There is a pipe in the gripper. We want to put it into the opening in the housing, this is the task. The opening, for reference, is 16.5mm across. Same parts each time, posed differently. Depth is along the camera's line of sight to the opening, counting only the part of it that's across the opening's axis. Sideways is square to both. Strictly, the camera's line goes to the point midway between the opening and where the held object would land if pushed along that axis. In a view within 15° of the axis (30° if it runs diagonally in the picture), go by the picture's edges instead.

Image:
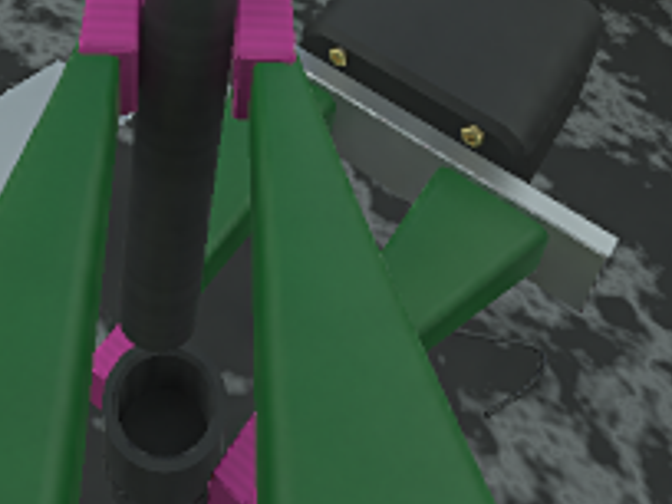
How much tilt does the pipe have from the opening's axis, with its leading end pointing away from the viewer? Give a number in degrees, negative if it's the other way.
-9
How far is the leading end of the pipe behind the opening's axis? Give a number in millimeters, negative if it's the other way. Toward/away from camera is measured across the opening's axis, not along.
3.1

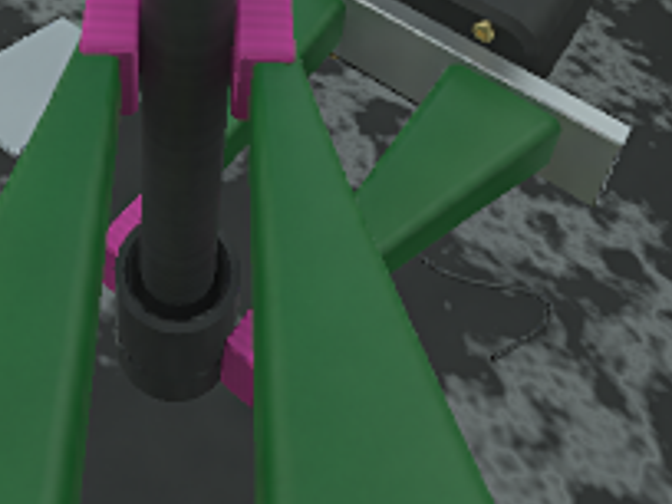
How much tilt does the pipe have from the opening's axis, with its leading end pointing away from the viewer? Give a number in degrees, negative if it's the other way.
0
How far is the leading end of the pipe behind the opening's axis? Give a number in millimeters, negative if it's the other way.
0.0

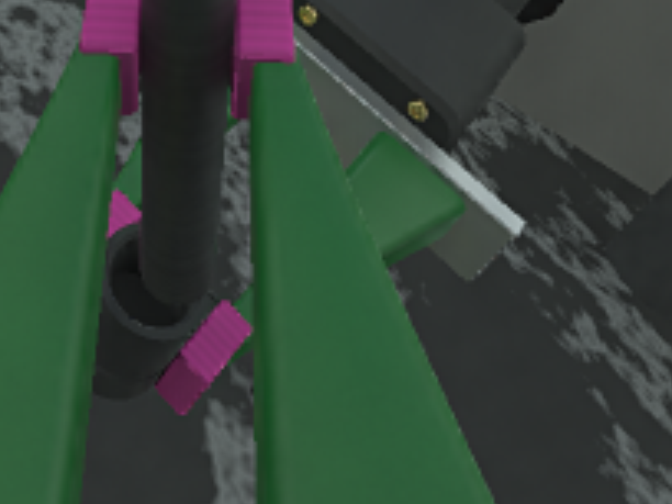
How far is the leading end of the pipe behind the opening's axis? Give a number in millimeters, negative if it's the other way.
-4.1

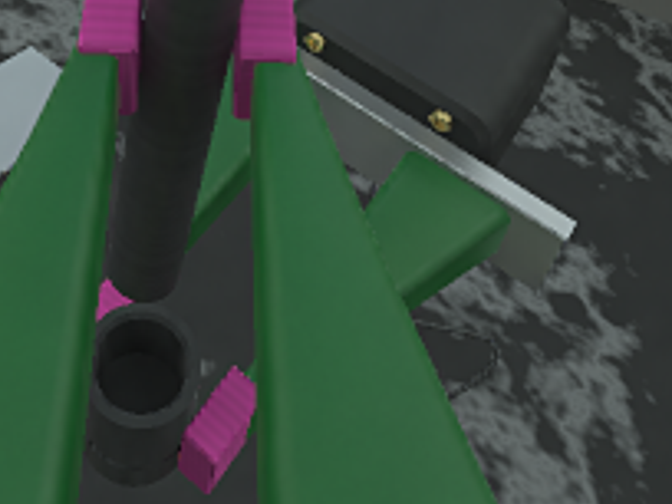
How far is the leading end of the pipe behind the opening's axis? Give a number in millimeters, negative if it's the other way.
5.2

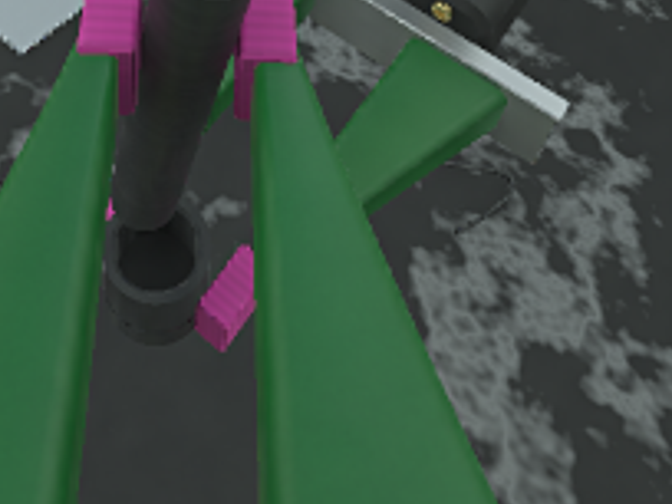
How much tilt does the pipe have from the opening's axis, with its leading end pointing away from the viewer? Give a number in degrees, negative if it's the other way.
5
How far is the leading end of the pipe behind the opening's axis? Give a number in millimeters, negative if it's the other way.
0.6

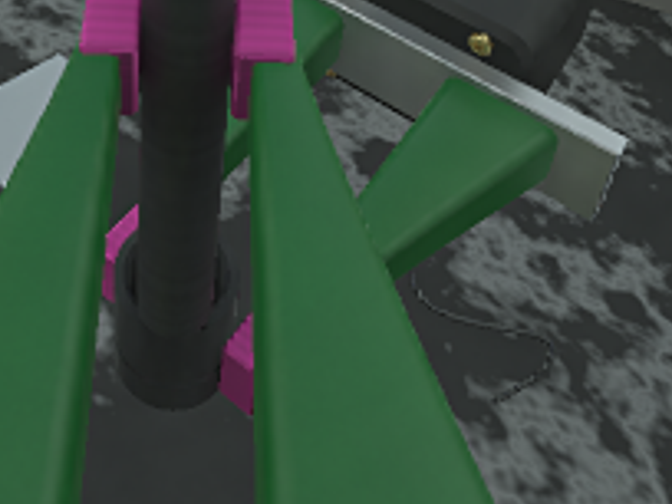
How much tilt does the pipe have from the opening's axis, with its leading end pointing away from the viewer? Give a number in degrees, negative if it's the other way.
-3
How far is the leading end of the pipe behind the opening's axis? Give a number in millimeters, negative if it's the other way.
-5.9

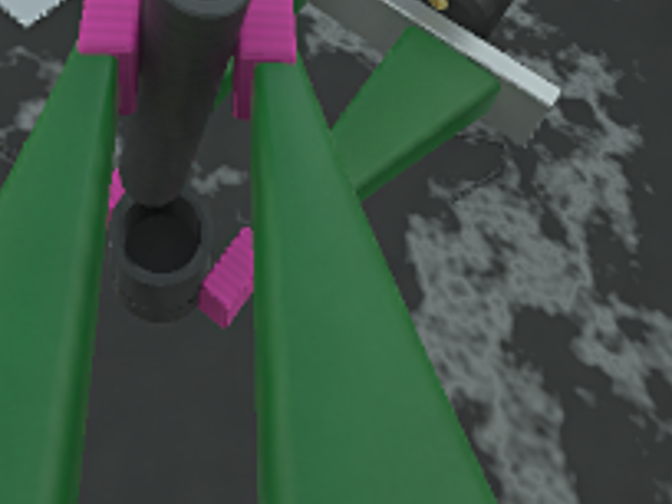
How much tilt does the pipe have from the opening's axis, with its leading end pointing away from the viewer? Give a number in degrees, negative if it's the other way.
7
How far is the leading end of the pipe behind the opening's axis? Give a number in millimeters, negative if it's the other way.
0.7

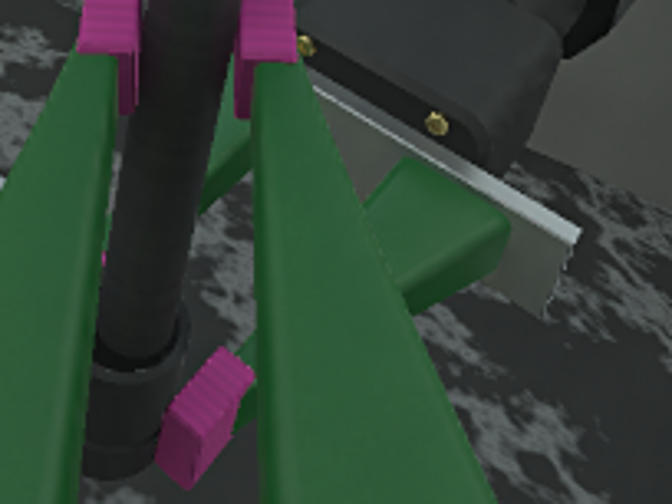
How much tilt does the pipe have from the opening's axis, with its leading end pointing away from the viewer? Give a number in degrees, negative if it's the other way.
0
